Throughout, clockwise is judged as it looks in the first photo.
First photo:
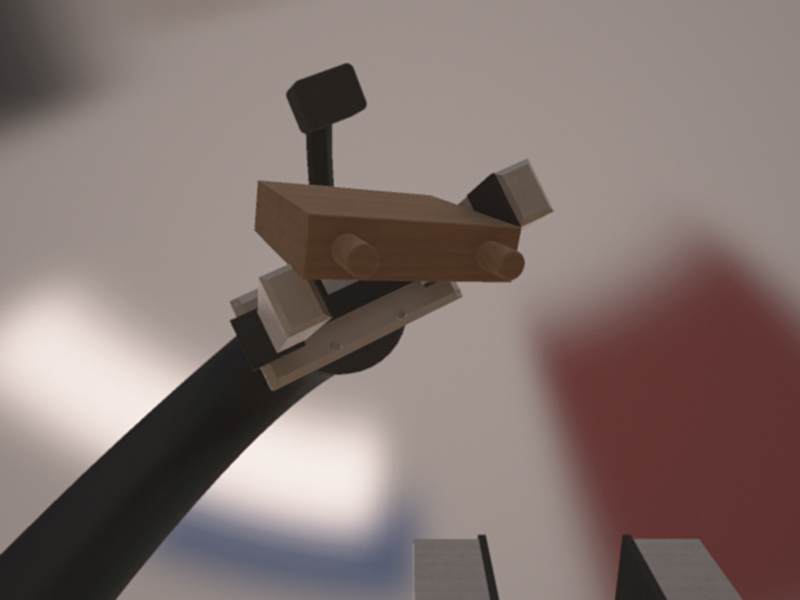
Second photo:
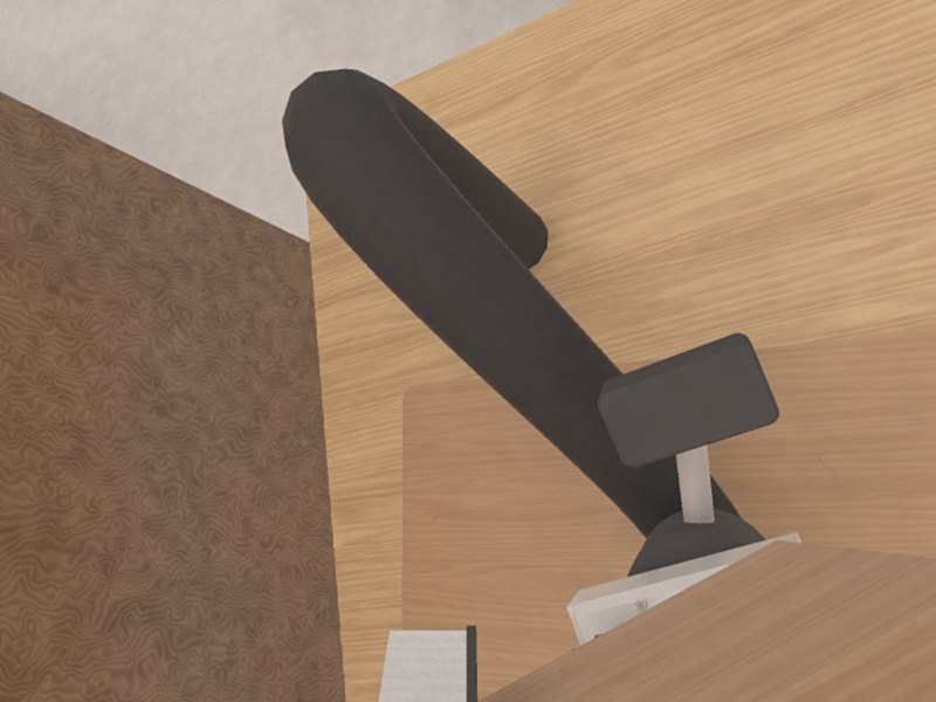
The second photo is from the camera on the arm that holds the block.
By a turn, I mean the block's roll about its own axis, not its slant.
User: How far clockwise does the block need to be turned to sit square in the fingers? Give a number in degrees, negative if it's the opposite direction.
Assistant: -26

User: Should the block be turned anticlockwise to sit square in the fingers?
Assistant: Yes
